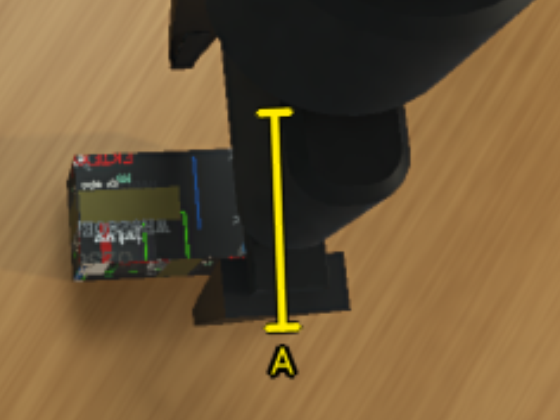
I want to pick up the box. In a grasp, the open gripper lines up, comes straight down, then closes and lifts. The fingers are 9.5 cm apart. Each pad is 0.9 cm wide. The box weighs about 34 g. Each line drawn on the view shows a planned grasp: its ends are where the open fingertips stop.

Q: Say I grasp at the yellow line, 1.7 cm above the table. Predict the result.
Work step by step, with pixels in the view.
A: Open fingertips: (282, 327) and (274, 112)
Way in: clear.
The fingers overlap it by 1.8 cm from their tips.
Width at the pads: 4.5 cm
Once gripped, the pads press on it head-on.
Weight: about 34 g
Center of mass: (172, 216), 4.3 cm horizontally from the middle of where it's gripped
The pads can hold that.
Answer: It's held firmly, and lifts cleanly.
